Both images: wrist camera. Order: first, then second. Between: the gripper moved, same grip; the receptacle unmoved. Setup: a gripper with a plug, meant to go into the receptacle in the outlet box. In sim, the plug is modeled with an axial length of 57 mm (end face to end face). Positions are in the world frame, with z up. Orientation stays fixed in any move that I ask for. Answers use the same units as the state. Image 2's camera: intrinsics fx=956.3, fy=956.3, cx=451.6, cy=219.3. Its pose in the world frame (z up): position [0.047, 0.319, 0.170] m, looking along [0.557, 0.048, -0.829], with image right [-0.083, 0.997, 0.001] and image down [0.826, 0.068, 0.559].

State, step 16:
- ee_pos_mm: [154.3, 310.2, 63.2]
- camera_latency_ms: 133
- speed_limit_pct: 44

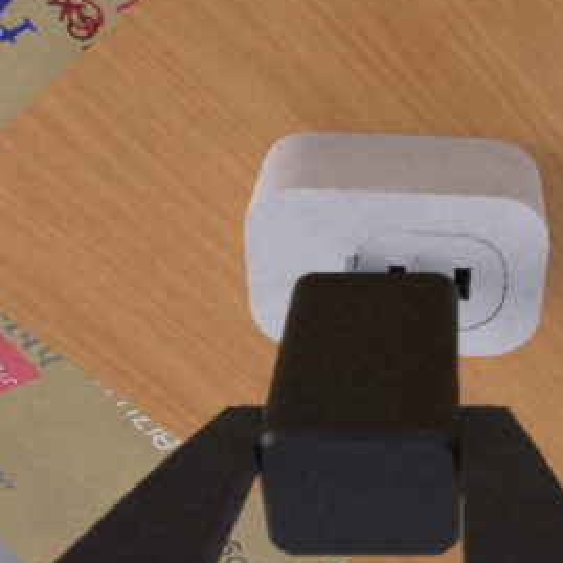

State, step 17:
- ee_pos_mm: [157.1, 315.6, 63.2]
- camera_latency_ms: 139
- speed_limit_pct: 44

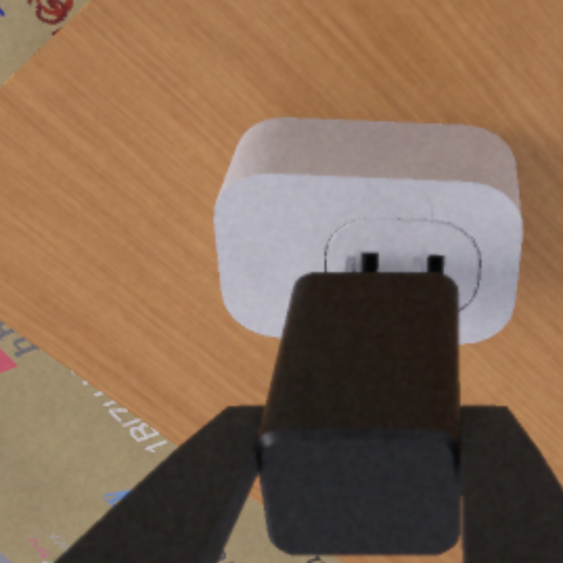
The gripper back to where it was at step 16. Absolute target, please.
[154.3, 310.2, 63.2]
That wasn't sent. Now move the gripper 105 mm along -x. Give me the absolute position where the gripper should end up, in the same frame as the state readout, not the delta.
[52.1, 315.6, 63.2]
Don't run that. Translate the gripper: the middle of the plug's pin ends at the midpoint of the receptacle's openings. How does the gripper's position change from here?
[0.3, 3.5, -0.2]
